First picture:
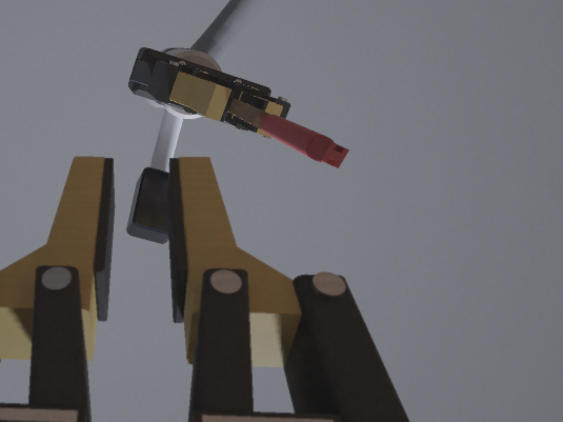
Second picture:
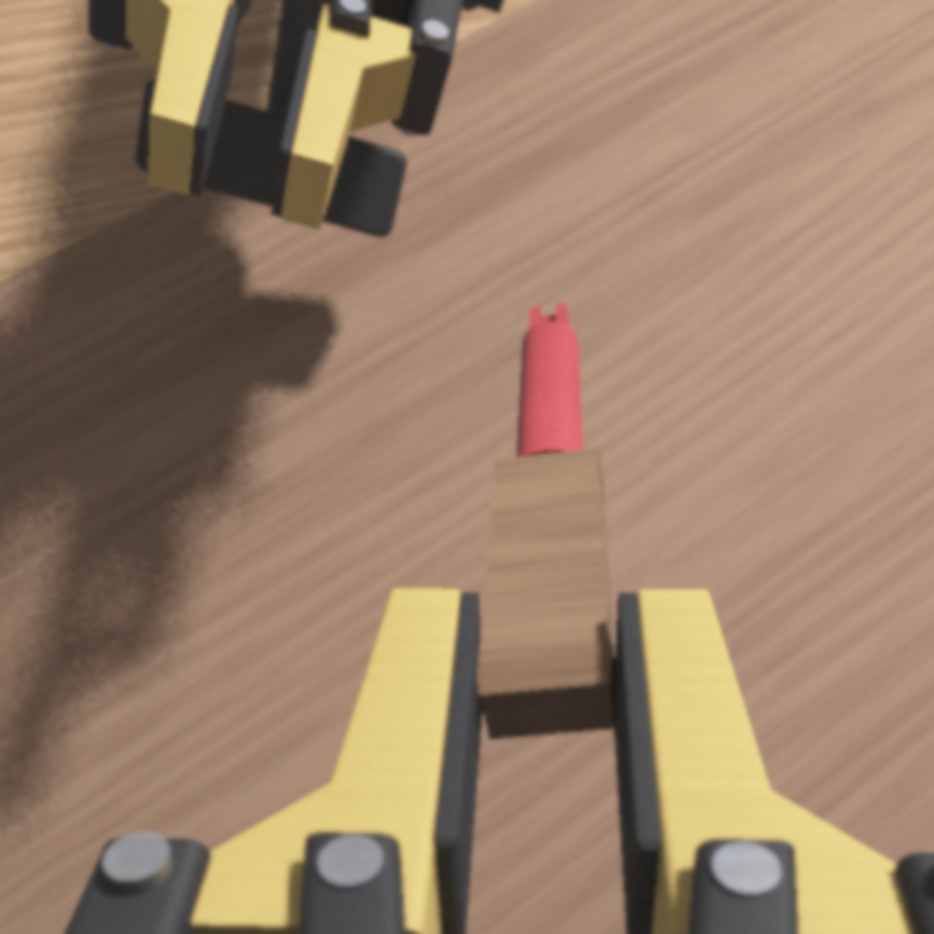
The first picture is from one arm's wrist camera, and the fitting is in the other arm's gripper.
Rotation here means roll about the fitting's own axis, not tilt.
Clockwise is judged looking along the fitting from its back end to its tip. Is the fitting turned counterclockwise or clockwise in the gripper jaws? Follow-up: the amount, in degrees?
Counterclockwise, 7 degrees

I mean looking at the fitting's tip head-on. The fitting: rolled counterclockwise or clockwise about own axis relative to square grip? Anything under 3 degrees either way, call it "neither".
Clockwise

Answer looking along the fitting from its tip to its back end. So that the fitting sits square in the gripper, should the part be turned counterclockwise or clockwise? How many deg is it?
Counterclockwise, 7 degrees

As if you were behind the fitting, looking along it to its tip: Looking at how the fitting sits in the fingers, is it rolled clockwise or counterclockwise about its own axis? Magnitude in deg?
Counterclockwise, 7 degrees
